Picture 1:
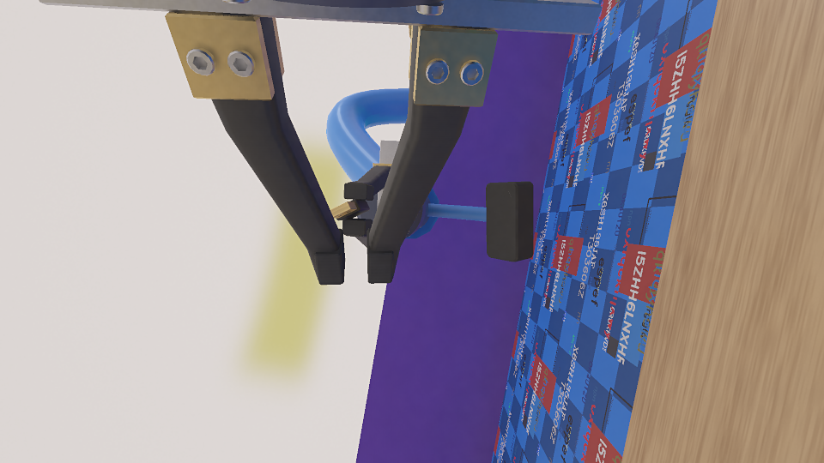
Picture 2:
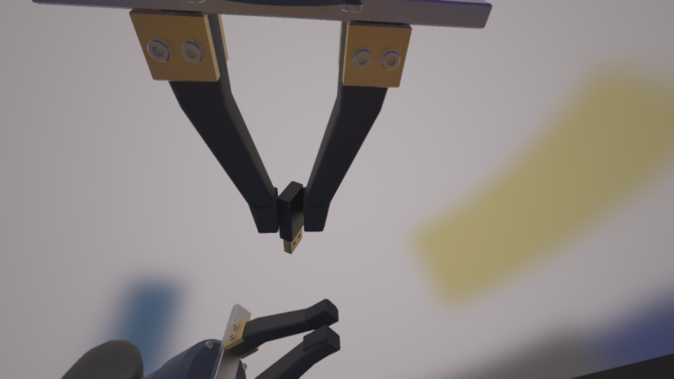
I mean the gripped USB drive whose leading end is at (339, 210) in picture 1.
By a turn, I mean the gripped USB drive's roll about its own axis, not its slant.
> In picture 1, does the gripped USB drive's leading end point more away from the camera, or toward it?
toward
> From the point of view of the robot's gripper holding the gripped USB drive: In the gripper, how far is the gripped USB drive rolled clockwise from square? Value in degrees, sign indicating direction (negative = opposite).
28
